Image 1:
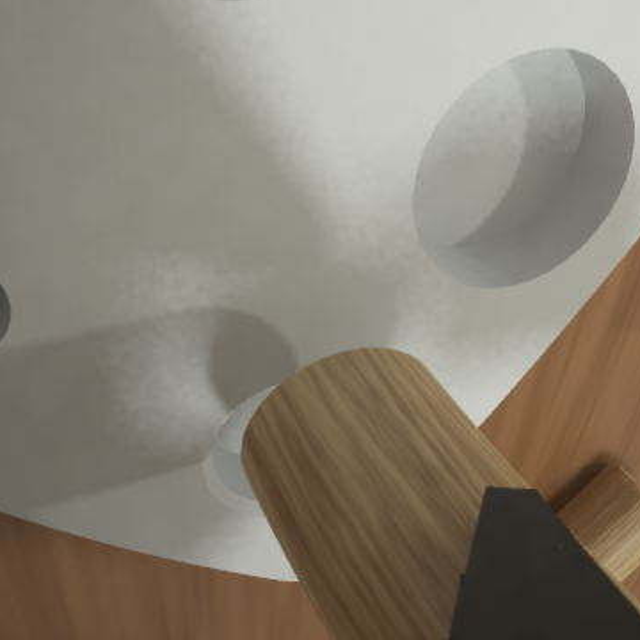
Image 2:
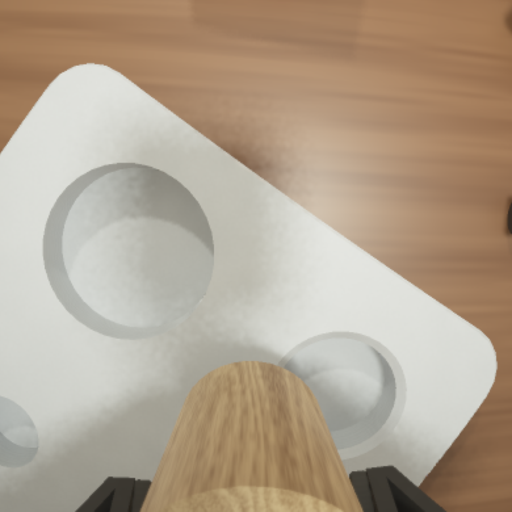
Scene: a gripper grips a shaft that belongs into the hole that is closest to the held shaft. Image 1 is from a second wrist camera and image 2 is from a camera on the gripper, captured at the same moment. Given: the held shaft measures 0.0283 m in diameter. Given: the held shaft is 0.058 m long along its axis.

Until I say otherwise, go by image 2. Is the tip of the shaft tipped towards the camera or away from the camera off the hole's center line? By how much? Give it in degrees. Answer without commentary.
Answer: away, 2.2 deg
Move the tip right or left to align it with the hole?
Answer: right
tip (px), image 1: (337, 423)
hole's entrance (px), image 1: (300, 452)
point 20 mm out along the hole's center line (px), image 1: (350, 546)
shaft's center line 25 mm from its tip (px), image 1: (433, 564)
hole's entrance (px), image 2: (337, 398)
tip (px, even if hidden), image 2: (251, 424)
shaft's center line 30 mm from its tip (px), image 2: (251, 489)
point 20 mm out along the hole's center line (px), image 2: (353, 432)
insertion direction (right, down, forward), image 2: [-0.07, 0.14, 0.99]
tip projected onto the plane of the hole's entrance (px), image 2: (251, 401)
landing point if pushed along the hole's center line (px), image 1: (302, 360)
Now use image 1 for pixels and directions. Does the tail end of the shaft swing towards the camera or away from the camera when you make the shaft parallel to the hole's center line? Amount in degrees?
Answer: towards, 0.7 deg
